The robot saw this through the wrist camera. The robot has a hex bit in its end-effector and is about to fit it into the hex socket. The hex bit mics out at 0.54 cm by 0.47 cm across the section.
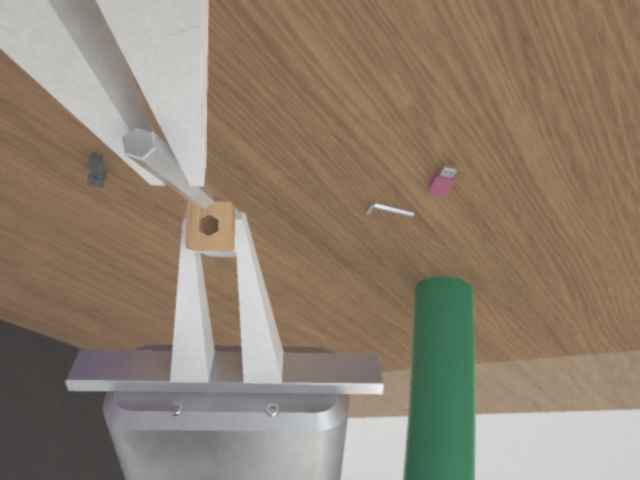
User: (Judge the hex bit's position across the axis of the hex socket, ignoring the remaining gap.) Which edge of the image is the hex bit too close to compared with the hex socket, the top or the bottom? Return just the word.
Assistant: top
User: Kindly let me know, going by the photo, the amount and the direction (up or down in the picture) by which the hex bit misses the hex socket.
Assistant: Up, 4 mm
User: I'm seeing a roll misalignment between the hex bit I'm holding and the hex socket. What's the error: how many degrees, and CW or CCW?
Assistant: 12° CCW
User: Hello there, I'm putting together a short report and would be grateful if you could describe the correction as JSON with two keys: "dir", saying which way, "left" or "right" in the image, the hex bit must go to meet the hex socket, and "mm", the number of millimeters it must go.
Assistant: {"dir": "left", "mm": 2}
